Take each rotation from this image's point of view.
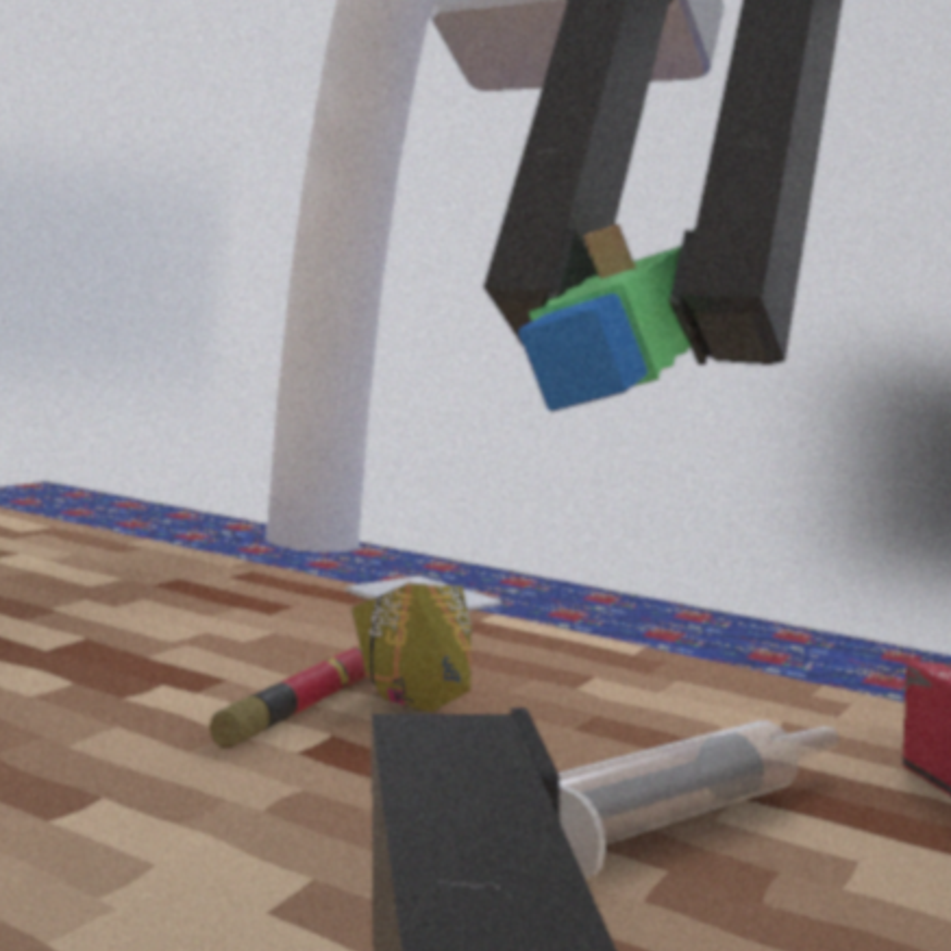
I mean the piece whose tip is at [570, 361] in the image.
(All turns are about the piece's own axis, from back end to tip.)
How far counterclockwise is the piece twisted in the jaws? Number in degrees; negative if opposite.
18.8
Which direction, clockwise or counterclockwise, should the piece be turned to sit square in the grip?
clockwise
